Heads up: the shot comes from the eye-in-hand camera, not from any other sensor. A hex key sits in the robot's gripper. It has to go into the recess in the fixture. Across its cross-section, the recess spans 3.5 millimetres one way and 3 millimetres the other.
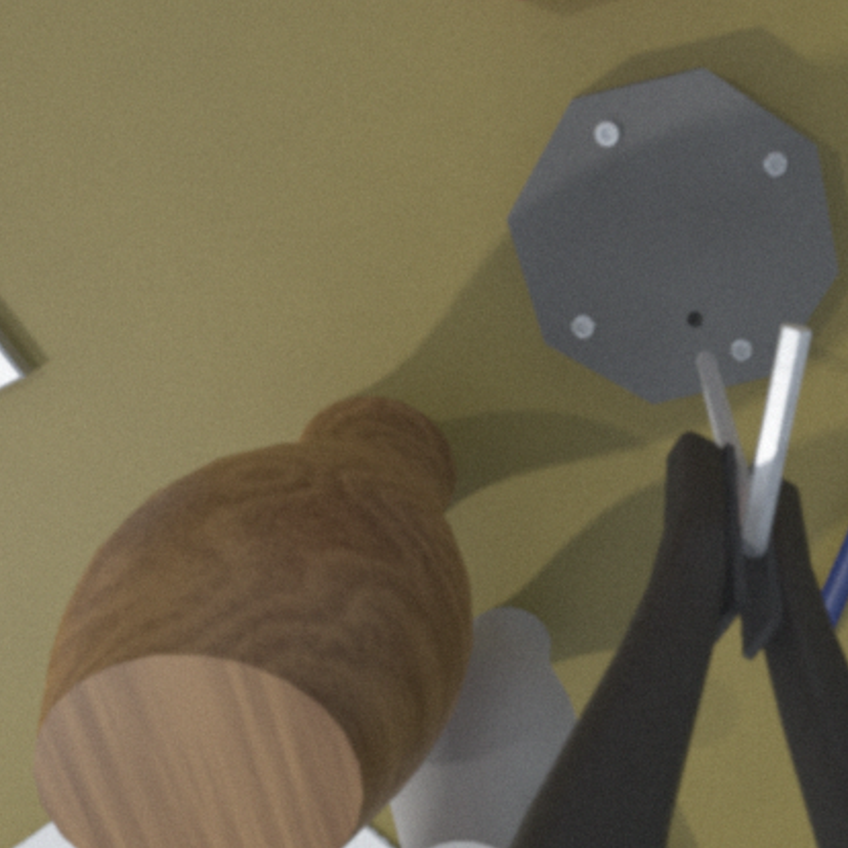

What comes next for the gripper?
It's lined up and straight, so slide it straight in.
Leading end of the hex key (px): (705, 358)
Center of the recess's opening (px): (695, 319)
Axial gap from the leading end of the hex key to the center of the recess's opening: 25.6 mm
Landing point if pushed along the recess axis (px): (694, 319)
